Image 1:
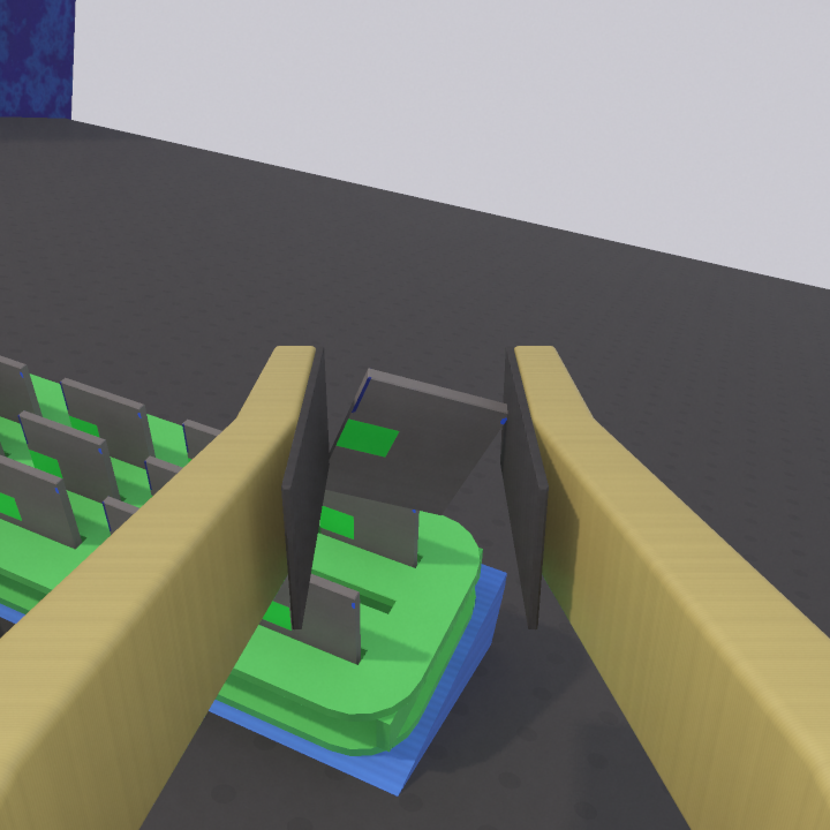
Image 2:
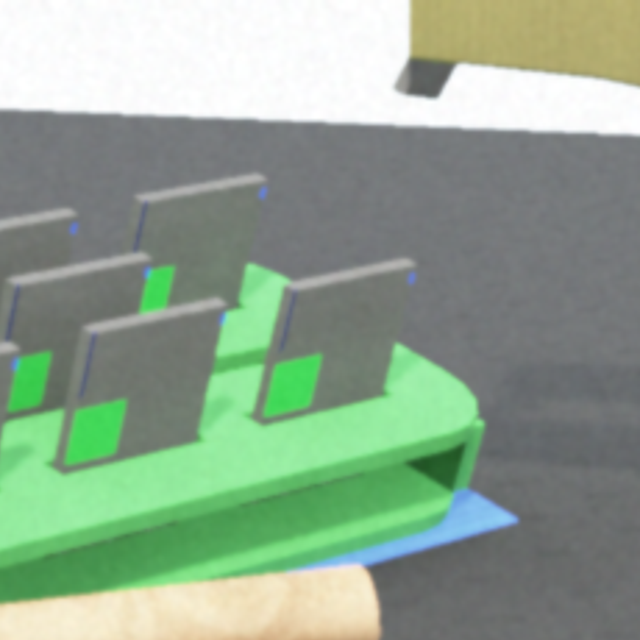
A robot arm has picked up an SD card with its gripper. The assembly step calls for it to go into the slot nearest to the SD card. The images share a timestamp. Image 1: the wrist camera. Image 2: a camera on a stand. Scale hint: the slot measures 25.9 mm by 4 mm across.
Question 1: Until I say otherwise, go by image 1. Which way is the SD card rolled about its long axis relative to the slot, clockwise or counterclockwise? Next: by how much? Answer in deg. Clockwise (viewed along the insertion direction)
Counterclockwise, 24°
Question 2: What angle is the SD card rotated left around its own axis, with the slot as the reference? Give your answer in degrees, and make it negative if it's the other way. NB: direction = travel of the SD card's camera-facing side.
-24
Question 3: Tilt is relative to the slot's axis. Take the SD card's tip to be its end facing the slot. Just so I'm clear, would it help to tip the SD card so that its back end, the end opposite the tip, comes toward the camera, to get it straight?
No
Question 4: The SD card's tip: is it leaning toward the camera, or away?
away
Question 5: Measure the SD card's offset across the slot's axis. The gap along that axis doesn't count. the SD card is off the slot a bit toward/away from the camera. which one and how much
toward, 12.3 mm
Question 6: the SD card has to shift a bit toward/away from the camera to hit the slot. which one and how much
away, 12.3 mm
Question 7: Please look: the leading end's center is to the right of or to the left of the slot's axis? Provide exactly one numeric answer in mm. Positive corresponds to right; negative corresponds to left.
8.4
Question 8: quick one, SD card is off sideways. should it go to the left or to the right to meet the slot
to the left
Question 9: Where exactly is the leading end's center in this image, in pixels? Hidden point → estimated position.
(379, 497)
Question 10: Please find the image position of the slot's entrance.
(339, 586)
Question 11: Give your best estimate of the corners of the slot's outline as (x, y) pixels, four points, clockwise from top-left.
(293, 561), (396, 600), (388, 613), (284, 573)
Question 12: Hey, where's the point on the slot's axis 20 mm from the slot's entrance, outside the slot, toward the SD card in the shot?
(337, 524)
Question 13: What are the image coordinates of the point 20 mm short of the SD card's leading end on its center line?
(415, 434)
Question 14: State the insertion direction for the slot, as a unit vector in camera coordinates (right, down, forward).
[-0.03, 0.77, 0.64]
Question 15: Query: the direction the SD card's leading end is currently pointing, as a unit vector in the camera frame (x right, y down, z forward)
[-0.33, 0.59, 0.73]
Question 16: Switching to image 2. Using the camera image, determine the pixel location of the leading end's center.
(414, 95)
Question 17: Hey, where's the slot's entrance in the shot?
(244, 358)
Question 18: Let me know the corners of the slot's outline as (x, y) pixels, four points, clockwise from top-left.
(167, 367), (299, 337), (319, 350), (187, 380)
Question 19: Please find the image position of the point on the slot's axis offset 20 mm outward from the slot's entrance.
(276, 224)
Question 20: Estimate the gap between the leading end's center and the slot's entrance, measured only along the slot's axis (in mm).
39.7 mm
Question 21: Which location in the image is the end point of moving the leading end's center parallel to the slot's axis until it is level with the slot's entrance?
(345, 365)
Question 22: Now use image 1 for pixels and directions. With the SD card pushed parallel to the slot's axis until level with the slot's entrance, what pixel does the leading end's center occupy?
(379, 631)
